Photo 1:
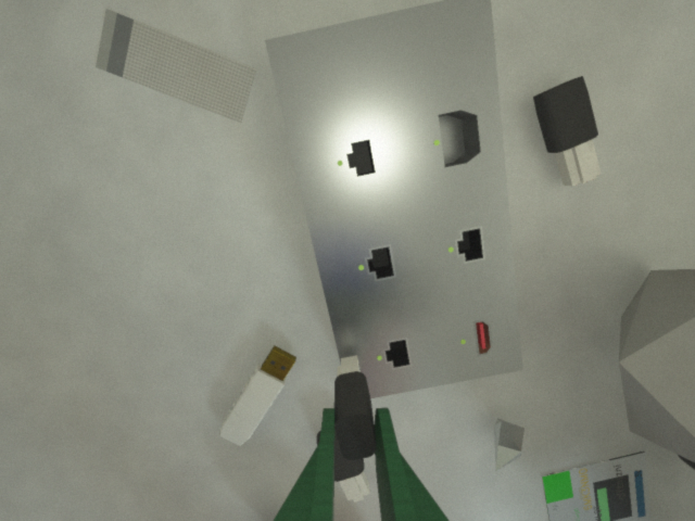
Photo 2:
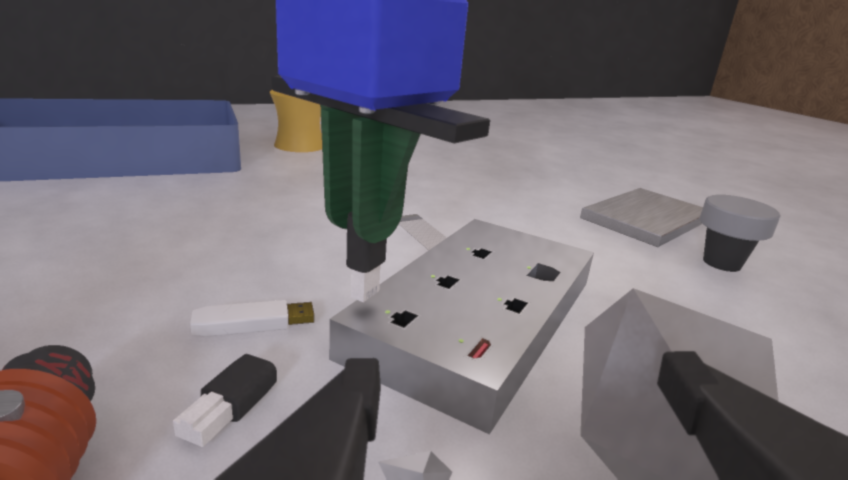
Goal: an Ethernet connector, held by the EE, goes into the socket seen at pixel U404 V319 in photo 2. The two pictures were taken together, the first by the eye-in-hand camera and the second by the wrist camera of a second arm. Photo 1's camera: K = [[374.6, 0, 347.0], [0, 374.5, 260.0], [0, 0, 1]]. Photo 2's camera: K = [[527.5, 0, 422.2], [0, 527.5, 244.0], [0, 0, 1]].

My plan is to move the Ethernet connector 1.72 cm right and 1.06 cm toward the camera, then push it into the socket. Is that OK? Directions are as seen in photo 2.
Yes. It's already straight, so go ahead.
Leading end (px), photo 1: (351, 369)
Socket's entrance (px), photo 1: (399, 353)
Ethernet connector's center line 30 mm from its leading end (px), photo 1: (354, 419)
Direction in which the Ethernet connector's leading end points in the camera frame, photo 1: [-0.02, -0.27, 0.96]
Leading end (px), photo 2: (365, 294)
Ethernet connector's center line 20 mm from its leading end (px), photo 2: (366, 252)
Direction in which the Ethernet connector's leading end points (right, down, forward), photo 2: [-0.08, 0.90, 0.42]
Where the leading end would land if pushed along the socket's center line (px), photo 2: (364, 303)
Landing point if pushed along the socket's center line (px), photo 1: (351, 363)
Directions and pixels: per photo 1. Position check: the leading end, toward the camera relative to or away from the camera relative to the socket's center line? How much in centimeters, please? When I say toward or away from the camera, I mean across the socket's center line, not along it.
Away, 0.06 cm
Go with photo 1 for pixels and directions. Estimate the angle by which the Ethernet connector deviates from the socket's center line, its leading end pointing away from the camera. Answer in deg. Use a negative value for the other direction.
-0.2
